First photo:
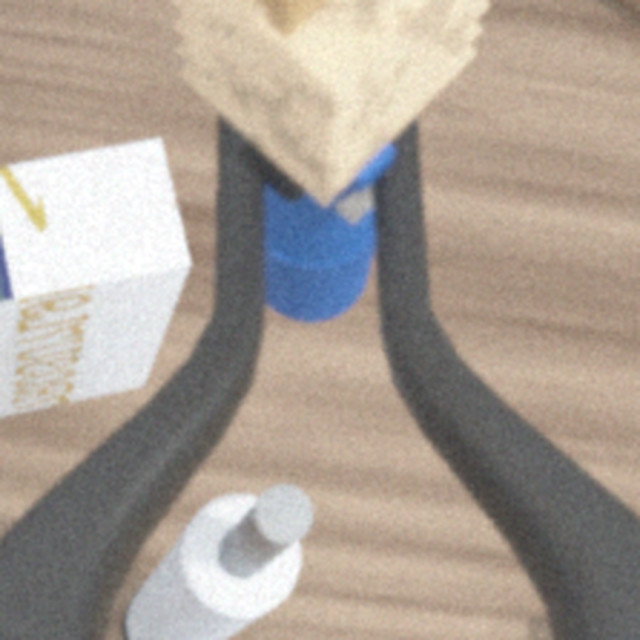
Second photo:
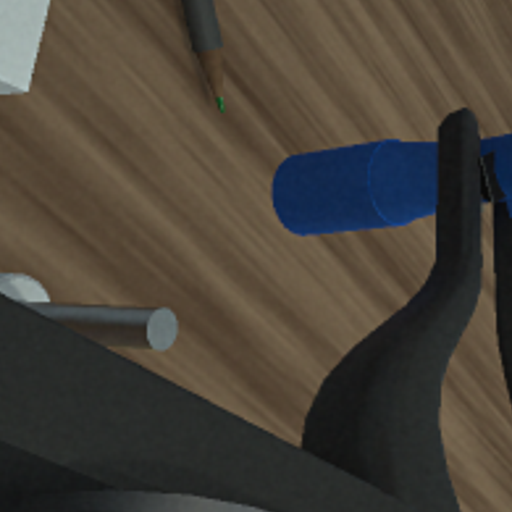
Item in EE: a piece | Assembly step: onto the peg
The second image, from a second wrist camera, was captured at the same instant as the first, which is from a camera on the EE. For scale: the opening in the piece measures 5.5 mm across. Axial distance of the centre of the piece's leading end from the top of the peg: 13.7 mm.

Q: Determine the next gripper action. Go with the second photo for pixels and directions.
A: Tilt the piece's rear end 4° toward the bottom of the picture and 8° to the far side, pivoting on its leading end. Move the piece 16 mm toward the bottom of the picture and 8 mm to the near side. Then guide it straight on.
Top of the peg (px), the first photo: (284, 513)
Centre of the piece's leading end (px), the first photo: (309, 265)
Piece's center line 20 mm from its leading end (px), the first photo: (317, 182)
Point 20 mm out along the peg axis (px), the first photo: (327, 472)
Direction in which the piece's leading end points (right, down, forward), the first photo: [0.00, 0.37, 0.93]
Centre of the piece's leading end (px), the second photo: (300, 195)
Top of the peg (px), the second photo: (162, 329)
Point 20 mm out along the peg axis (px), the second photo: (296, 337)
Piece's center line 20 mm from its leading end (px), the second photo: (429, 178)
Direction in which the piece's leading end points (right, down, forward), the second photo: [-0.79, 0.11, 0.60]
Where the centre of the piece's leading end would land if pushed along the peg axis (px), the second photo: (213, 197)
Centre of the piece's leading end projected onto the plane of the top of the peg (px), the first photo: (282, 310)
